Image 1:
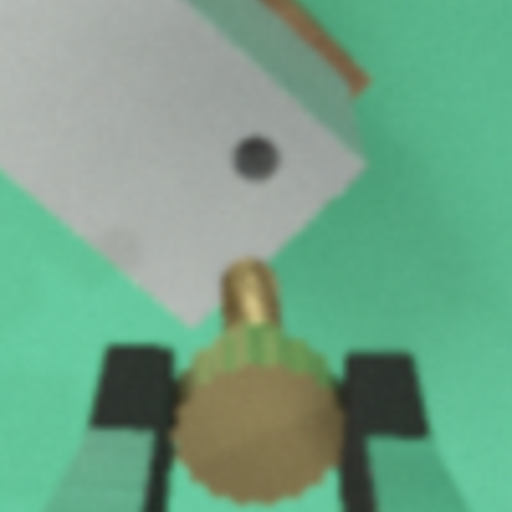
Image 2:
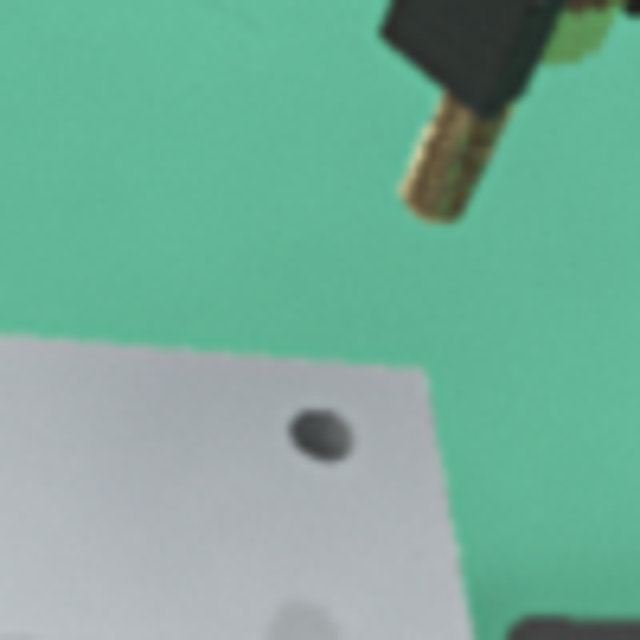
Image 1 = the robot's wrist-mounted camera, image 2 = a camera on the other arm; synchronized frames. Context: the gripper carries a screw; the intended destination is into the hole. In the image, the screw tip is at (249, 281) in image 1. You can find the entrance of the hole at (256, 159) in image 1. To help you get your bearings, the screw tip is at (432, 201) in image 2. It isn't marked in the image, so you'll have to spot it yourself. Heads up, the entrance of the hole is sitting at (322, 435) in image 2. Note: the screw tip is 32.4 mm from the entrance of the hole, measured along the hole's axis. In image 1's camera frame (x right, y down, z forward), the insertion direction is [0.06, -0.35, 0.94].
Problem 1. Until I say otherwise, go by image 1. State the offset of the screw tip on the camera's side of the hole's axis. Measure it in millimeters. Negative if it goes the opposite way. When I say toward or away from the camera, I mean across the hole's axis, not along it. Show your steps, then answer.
Image 1: tip at (249, 281), hole at (256, 159)
Image 2: tip at (432, 201), hole at (322, 435)
Let g be the gap along the axis, d the offset away from image 1's camera, and s the offset to the right in image 1
s ≈ -0.8 mm
In image 1 it looks 12.5 mm out along the axis: 0.37 g + 0.93 d + 0.01 s = 12.5
In image 2 it looks 21.3 mm out along the axis: 0.68 g - 0.26 d + 0.69 s = 21.3
Solving: g = 32.4 mm, d = 0.6 mm
So: -0.6
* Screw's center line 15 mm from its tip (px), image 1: (254, 354)
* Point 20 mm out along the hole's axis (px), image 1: (256, 225)
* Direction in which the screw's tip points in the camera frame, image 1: [0.02, -0.34, 0.94]
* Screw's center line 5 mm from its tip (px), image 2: (451, 160)
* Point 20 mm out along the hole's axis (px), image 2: (388, 289)
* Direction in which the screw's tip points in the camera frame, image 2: [-0.39, 0.72, 0.57]
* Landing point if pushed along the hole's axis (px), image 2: (322, 443)
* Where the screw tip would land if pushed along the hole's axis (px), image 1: (250, 164)
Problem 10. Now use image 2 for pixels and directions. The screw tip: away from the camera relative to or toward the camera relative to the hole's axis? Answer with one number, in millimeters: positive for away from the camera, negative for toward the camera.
-1.0
